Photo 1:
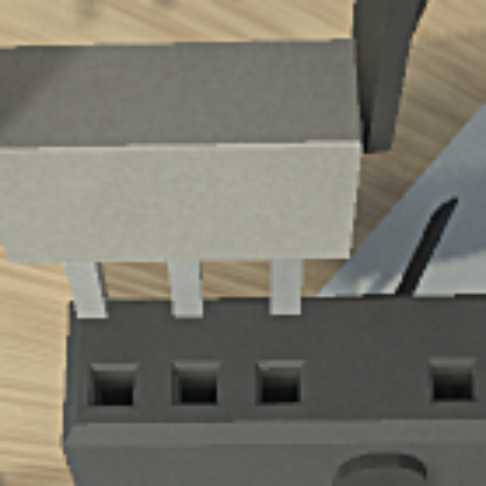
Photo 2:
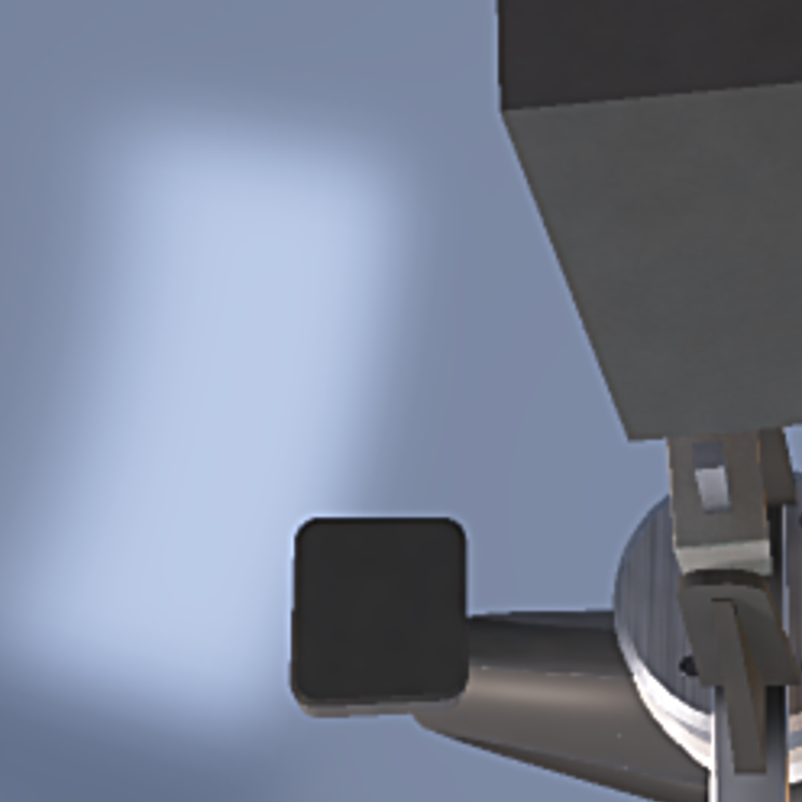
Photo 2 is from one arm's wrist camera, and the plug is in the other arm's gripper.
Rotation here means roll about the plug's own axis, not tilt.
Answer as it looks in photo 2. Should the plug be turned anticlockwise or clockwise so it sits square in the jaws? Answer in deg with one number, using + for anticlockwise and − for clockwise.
-5
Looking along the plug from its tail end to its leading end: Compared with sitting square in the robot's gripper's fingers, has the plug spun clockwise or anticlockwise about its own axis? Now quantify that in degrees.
5° clockwise
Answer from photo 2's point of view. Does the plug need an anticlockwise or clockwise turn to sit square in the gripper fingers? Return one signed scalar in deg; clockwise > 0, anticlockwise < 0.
+5
